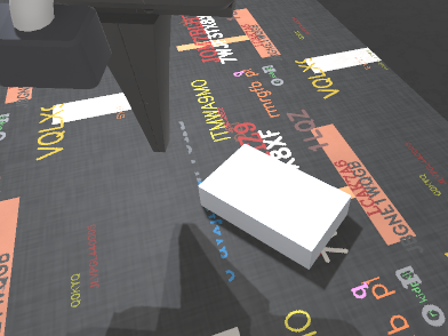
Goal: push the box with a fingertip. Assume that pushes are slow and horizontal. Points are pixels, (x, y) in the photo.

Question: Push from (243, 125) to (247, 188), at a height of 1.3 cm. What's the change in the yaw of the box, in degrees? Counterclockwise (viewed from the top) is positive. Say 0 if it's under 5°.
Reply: 19
